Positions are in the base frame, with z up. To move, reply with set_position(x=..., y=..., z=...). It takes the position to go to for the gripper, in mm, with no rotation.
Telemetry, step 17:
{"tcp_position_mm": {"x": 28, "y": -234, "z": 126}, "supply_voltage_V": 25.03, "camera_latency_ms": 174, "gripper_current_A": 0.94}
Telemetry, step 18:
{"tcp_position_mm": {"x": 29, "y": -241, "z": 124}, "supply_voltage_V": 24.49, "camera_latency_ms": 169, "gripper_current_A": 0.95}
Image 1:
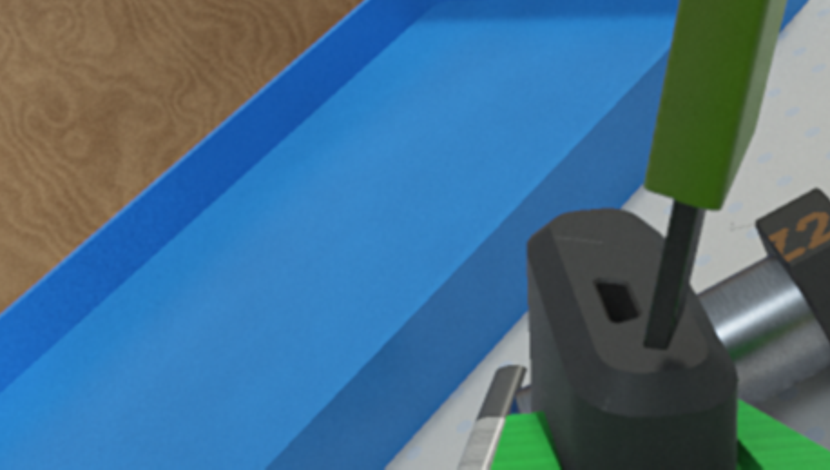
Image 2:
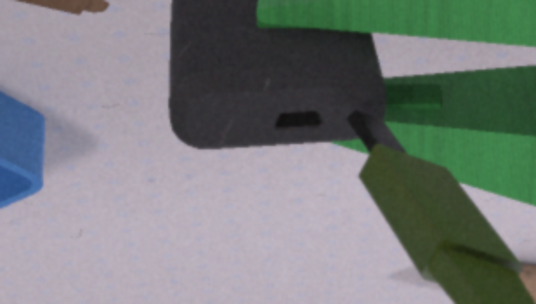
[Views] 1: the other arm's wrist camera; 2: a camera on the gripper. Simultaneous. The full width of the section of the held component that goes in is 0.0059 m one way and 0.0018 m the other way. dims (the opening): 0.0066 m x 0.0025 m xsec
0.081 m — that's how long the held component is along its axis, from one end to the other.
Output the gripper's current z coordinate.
124 mm

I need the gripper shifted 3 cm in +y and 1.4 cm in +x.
set_position(x=43, y=-211, z=124)
